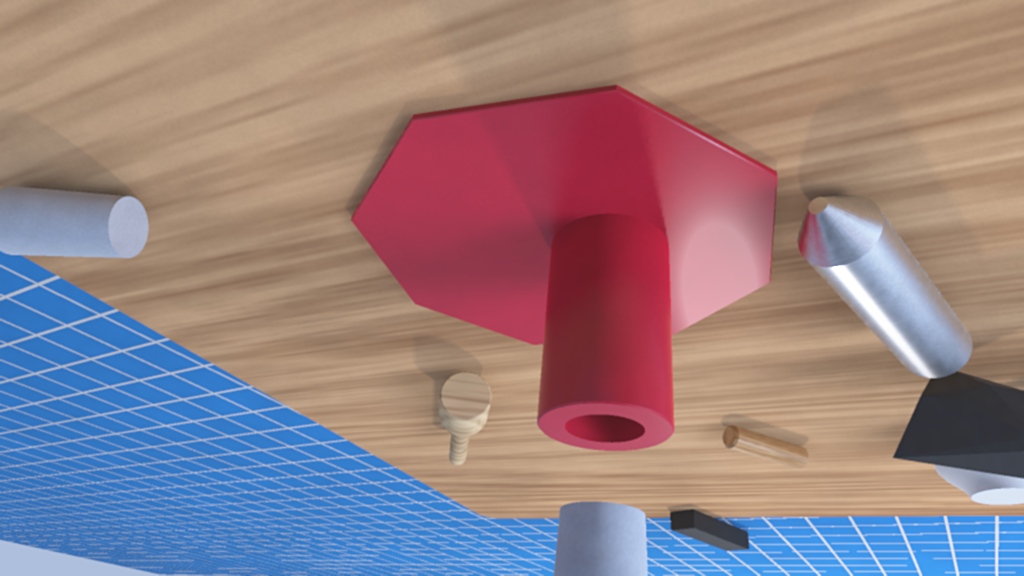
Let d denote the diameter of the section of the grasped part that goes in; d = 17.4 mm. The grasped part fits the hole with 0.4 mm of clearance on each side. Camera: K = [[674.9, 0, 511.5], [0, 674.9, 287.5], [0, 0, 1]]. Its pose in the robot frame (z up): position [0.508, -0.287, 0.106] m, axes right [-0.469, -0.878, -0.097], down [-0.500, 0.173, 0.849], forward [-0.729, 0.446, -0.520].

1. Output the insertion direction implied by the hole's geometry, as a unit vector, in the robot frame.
[0.00, 0.00, -1.00]
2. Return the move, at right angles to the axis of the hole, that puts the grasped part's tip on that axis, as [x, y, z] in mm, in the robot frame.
[-13.4, 5.4, 0.0]
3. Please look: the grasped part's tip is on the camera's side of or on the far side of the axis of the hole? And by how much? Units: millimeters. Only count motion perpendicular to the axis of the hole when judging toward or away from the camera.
Camera's side, 14.4 mm
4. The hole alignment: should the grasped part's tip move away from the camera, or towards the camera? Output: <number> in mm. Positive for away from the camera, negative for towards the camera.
14.4
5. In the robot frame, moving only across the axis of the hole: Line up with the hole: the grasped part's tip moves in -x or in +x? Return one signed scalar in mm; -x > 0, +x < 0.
13.4
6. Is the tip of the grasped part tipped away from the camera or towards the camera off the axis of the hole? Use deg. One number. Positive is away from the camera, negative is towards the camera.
0
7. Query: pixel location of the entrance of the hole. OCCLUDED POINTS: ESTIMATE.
(604, 429)
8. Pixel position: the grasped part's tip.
(602, 512)
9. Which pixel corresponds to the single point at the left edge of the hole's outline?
(564, 426)
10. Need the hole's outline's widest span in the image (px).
80 px
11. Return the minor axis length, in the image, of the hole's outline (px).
28 px
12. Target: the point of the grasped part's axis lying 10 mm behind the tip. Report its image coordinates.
(600, 568)
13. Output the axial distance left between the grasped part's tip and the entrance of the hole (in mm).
22.1 mm
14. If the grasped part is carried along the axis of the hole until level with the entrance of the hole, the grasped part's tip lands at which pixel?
(605, 404)
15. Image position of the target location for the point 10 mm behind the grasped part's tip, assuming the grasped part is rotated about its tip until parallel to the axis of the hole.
(600, 568)
